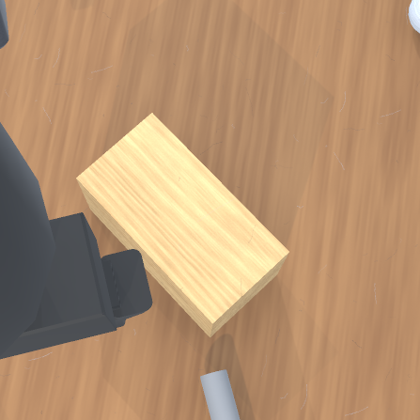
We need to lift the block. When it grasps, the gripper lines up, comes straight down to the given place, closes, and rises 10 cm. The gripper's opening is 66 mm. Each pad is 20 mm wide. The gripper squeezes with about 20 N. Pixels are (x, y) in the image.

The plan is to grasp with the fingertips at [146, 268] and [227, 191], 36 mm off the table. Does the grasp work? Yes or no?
Yes
